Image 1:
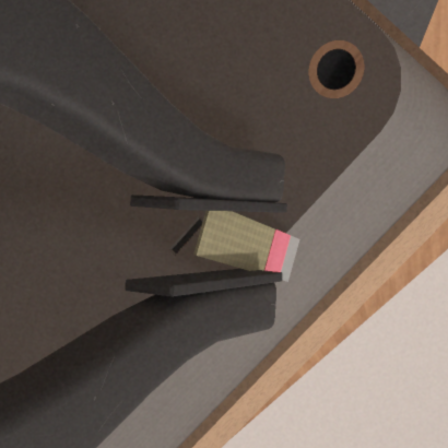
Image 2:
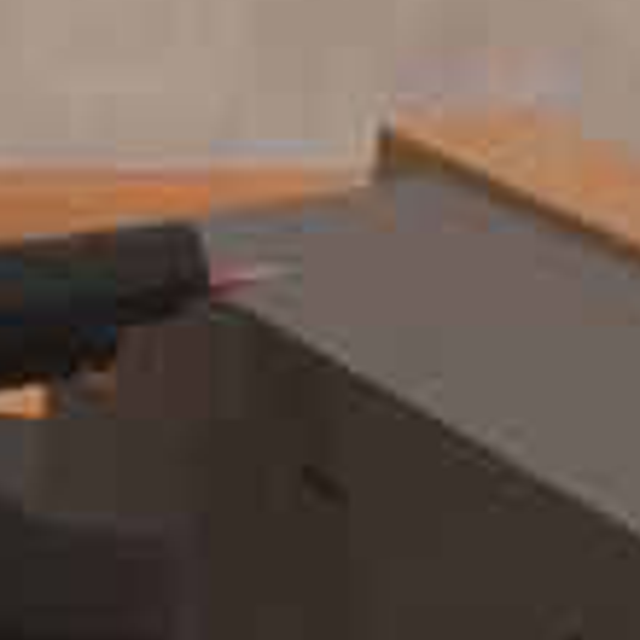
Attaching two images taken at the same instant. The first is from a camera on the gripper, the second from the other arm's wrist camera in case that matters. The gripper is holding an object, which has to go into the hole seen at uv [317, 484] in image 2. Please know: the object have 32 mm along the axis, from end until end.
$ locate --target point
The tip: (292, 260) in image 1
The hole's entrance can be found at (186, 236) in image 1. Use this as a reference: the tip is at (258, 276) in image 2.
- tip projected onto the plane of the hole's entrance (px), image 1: (294, 260)
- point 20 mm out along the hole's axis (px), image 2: (144, 525)

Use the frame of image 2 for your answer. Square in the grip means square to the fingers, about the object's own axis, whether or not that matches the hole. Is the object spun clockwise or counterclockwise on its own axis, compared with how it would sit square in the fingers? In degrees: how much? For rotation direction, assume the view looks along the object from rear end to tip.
clockwise, 9 degrees

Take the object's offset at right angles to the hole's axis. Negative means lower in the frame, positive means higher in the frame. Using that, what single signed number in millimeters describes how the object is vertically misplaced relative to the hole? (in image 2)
+20.2 mm

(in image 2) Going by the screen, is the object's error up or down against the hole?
The error is up on the screen.

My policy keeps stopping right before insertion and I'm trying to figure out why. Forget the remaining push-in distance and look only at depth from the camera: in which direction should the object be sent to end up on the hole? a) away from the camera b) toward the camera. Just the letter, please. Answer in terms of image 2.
b
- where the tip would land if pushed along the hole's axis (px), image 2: (265, 275)

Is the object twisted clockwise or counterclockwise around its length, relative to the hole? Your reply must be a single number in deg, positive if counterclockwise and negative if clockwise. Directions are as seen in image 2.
31

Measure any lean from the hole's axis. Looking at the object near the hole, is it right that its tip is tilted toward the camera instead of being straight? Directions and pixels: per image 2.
Yes
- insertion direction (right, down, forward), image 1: [0.42, 0.08, 0.91]

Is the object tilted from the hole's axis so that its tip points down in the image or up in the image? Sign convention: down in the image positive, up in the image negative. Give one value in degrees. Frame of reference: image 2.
0
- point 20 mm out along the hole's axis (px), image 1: (122, 228)
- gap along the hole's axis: 0.8 mm
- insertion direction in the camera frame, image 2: [0.83, -0.23, 0.51]
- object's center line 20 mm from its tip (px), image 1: (240, 242)

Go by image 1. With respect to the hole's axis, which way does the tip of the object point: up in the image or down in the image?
down

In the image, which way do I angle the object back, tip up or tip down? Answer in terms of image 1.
Tip up

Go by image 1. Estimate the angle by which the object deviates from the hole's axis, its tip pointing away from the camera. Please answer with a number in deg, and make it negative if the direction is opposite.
1
